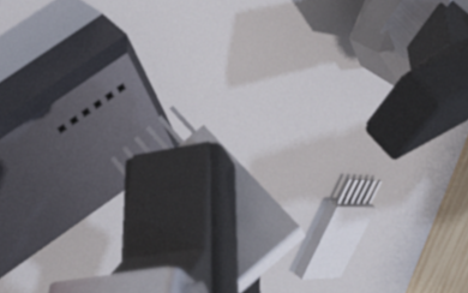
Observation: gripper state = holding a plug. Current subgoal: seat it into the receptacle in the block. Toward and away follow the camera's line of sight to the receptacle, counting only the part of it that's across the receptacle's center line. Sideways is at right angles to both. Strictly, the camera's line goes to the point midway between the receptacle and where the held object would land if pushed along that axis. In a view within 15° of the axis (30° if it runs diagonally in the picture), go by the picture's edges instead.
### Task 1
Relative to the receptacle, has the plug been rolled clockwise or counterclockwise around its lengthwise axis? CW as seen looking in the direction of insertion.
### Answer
counterclockwise

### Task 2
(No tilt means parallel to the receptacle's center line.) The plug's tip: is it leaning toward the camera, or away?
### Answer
toward

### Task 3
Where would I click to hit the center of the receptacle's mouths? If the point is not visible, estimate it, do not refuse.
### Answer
[91, 108]

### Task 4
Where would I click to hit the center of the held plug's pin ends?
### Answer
[142, 133]

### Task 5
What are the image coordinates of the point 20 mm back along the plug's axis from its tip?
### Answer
[211, 212]

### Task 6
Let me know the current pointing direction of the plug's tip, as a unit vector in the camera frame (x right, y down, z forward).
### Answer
[-0.55, -0.65, 0.52]

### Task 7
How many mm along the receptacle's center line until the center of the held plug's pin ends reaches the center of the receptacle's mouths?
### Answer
14 mm

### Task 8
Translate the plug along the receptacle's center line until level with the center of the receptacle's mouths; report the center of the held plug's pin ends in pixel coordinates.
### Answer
[106, 96]

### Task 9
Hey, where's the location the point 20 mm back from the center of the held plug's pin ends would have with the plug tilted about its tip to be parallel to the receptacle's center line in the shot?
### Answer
[206, 197]
